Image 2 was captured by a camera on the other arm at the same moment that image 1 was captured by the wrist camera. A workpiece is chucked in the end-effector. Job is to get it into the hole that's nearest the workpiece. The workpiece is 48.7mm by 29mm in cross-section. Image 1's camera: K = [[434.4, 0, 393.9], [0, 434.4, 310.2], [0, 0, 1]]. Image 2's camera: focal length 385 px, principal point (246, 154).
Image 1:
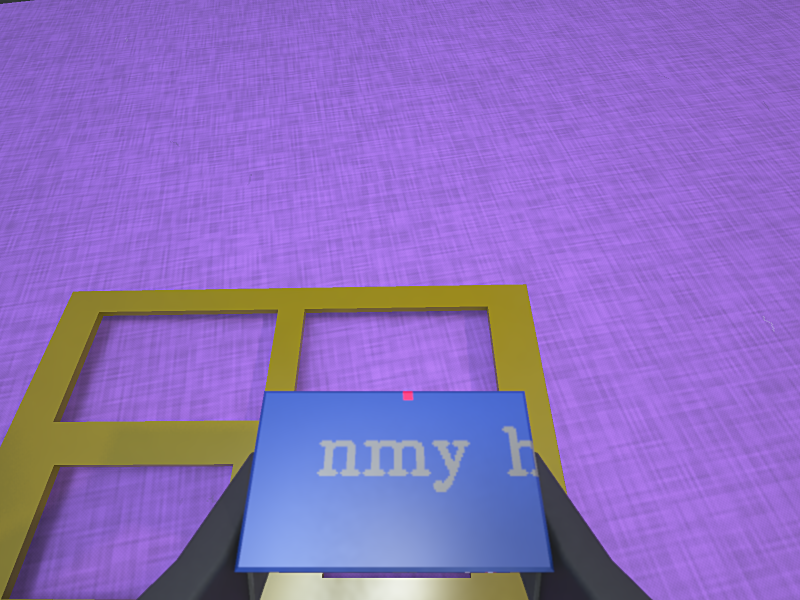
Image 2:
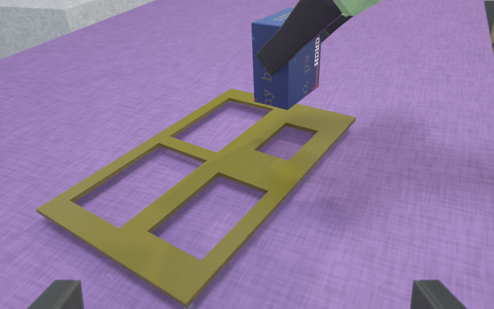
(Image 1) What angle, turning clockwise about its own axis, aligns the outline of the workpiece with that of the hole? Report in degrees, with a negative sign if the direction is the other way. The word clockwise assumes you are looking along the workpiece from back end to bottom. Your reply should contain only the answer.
0
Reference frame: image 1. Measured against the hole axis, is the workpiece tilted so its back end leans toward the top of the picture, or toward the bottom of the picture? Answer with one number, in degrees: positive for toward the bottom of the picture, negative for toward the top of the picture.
0
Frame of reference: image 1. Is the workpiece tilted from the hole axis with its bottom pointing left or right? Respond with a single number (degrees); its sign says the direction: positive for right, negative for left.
-2
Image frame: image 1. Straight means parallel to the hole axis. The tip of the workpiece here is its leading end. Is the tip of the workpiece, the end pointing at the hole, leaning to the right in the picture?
No
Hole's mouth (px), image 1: (396, 526)
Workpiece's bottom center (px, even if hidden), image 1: (394, 513)
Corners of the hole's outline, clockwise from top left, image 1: (329, 480), (463, 479), (471, 577), (321, 577)
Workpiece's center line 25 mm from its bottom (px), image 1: (394, 500)
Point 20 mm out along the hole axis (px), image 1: (394, 520)
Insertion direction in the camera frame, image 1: [0.03, 0.52, 0.85]
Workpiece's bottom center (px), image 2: (287, 94)
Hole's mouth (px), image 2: (287, 140)
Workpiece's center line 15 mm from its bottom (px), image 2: (287, 76)
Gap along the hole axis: 41 mm
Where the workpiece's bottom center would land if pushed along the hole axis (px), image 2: (287, 139)
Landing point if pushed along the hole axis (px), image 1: (397, 527)
